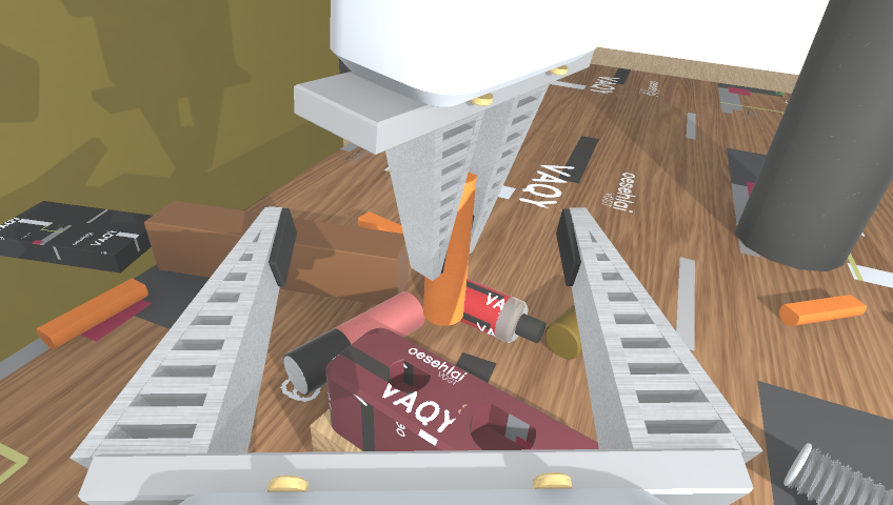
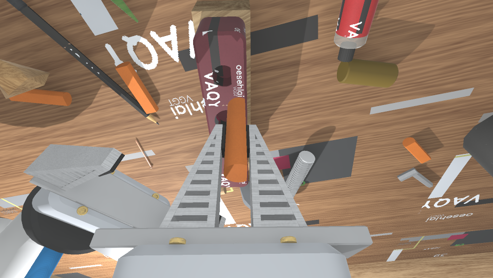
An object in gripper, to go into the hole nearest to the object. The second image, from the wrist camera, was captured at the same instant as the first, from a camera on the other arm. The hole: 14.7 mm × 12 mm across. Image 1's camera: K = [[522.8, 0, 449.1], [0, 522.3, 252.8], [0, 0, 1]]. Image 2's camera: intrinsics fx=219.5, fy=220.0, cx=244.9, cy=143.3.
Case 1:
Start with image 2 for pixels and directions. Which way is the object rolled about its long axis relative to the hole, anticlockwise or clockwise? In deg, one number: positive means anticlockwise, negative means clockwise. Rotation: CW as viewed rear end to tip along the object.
-2

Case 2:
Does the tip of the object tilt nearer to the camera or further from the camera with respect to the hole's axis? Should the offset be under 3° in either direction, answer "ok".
ok

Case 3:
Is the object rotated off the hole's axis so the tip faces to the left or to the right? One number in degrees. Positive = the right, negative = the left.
0

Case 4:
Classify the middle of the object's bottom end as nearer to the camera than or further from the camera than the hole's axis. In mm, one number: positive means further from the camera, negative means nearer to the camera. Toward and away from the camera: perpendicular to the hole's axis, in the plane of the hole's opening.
5.3
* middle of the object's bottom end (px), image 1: (443, 312)
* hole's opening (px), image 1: (408, 374)
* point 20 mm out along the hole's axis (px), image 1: (409, 330)
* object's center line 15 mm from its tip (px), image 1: (446, 274)
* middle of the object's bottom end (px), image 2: (238, 106)
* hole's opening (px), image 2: (223, 76)
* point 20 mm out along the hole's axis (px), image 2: (222, 93)
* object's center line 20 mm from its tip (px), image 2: (238, 129)
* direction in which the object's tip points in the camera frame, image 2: [-0.02, -0.71, 0.71]
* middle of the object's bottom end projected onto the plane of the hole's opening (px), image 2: (238, 84)
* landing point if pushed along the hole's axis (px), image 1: (439, 367)

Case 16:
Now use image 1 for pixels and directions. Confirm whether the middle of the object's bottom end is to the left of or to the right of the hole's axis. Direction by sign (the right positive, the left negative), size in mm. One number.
10.6

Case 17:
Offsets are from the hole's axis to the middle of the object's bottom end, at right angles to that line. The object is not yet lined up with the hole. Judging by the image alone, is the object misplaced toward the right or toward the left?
Toward the right
